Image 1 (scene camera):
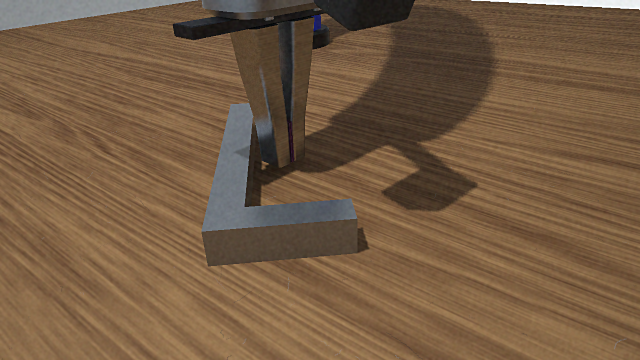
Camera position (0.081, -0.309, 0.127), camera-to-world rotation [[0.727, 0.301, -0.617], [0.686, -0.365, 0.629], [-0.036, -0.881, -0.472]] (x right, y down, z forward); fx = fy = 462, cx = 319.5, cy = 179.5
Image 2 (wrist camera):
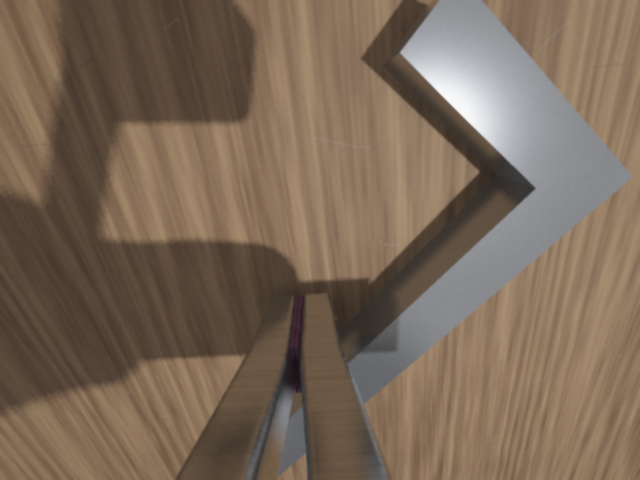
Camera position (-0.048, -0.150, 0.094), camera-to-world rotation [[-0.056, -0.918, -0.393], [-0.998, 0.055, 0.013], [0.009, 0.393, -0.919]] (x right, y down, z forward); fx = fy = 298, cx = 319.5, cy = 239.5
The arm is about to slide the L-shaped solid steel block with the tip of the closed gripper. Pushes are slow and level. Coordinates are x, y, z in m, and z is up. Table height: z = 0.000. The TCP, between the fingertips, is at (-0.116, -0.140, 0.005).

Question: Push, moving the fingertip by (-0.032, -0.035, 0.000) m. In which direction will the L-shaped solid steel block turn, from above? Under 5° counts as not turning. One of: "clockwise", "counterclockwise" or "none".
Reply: counterclockwise

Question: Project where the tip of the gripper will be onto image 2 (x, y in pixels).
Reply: (393, 374)
